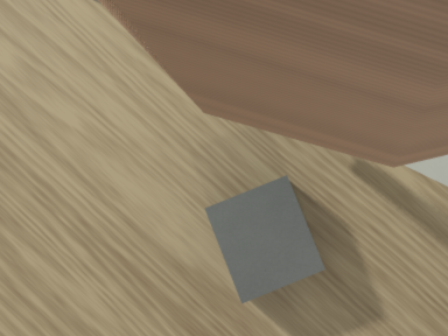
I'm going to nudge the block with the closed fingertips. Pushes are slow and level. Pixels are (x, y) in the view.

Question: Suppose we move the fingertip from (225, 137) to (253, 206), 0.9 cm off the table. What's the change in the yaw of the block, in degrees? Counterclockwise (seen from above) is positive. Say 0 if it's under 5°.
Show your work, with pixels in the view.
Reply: In the view, it goes mostly down.
The center of mass is at (265, 238).
The push's line passes through the center of mass.
Pushing down, through the center of mass, slides it with almost no turn.
Answer: 0
